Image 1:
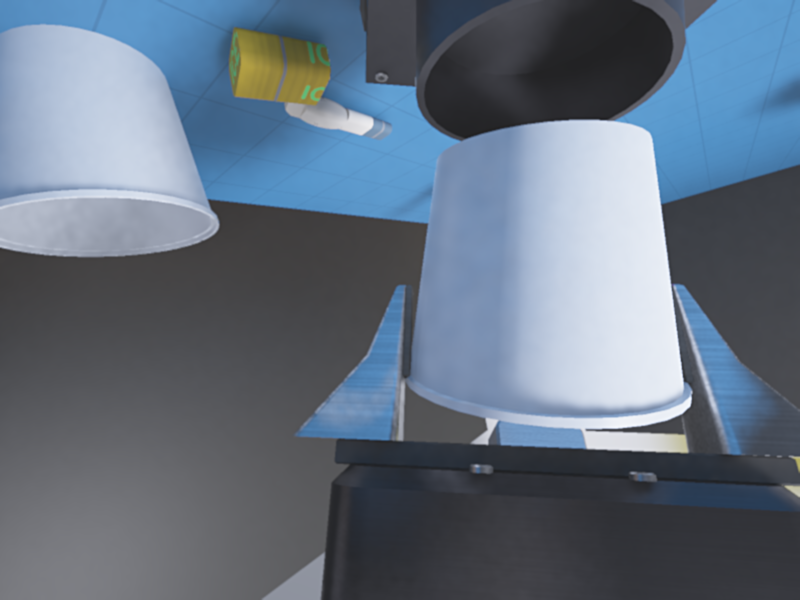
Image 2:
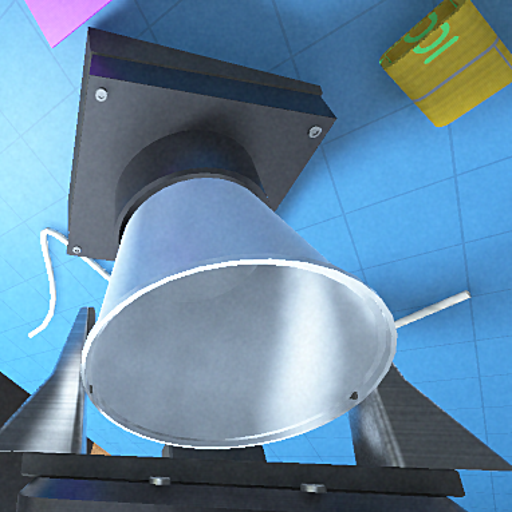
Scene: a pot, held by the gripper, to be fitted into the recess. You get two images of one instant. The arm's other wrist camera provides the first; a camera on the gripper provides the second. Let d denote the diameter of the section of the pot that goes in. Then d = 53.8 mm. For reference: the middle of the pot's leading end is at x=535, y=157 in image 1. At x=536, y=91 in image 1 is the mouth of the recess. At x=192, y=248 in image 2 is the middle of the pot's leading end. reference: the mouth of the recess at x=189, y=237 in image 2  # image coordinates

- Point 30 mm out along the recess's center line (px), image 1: x=538, y=204
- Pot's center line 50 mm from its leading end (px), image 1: x=532, y=336
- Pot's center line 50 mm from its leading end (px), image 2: x=216, y=346
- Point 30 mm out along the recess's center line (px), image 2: x=197, y=291
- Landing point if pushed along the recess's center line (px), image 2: x=188, y=224
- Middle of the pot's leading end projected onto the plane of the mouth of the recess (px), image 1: x=534, y=106
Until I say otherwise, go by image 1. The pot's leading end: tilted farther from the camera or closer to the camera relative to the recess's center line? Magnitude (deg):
Closer, 9°
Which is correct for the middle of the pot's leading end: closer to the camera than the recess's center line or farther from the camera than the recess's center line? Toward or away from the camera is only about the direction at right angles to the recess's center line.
Farther
